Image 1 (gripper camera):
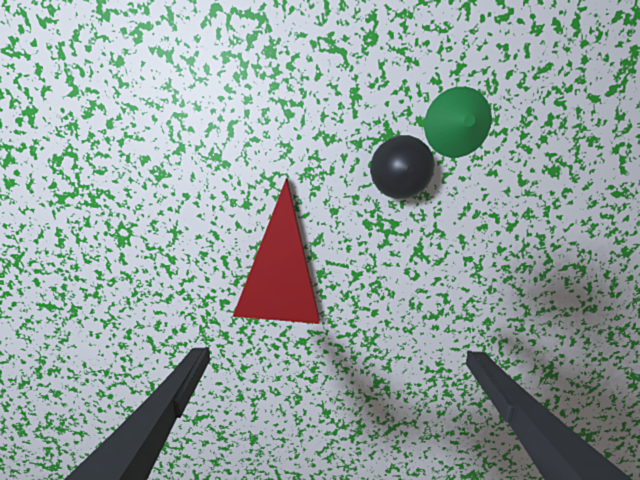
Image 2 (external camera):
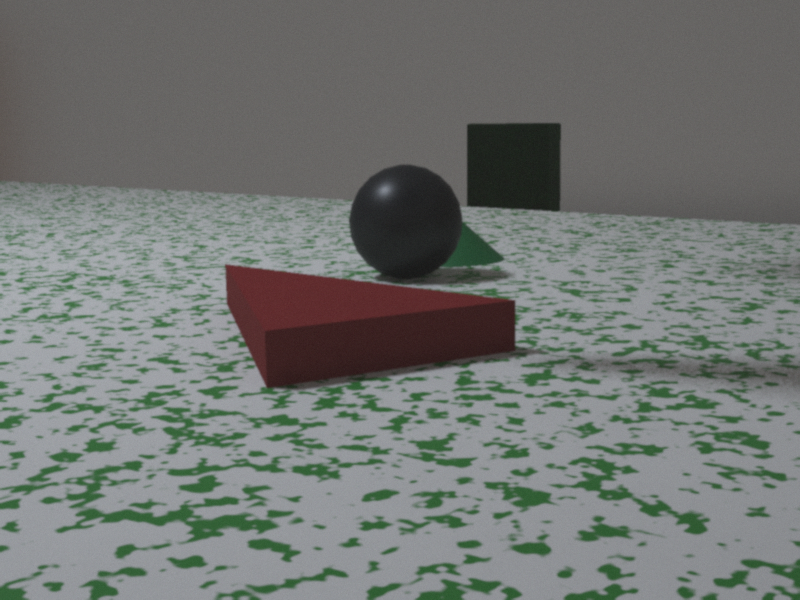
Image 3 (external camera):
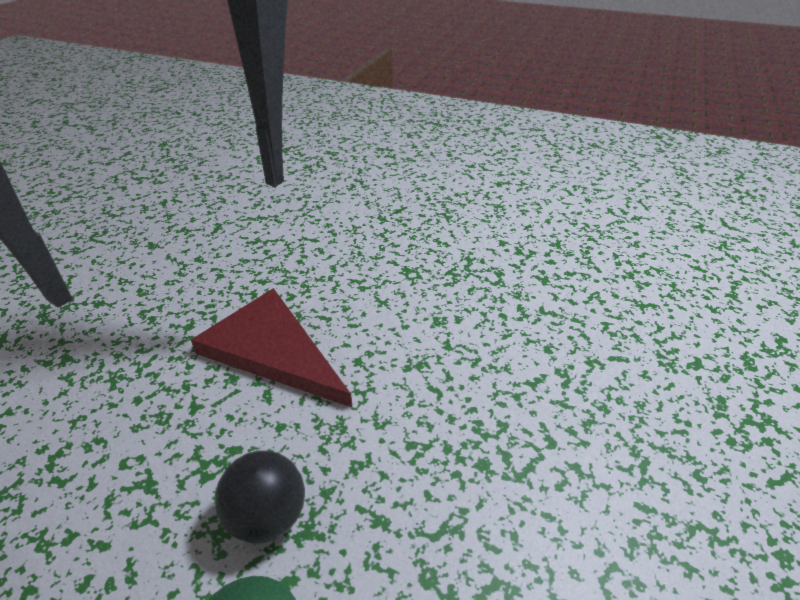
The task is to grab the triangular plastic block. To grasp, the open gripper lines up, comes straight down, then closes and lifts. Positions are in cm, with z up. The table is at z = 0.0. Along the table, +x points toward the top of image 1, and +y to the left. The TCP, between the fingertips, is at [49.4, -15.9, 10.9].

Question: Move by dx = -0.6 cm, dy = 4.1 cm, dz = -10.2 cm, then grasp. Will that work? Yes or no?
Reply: Yes

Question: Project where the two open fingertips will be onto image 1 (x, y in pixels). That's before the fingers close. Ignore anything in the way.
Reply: [200, 276] and [348, 278]

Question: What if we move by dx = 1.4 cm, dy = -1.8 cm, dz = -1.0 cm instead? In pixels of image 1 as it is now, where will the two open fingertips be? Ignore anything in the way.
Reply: [256, 311] and [501, 315]

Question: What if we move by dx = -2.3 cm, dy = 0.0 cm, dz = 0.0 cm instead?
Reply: [215, 398] and [459, 401]

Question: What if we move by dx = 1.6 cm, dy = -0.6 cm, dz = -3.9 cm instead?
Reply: [243, 282] and [448, 286]
